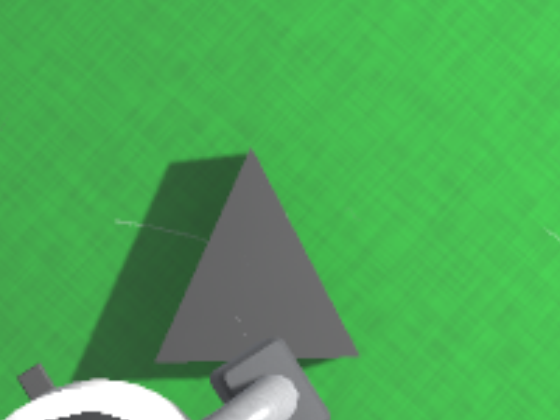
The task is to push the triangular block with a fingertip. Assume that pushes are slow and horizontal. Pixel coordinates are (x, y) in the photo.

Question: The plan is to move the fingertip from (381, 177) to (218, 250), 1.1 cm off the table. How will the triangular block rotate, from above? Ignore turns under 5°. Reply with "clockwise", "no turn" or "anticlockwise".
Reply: anticlockwise

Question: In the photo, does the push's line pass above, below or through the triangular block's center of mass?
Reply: Above it
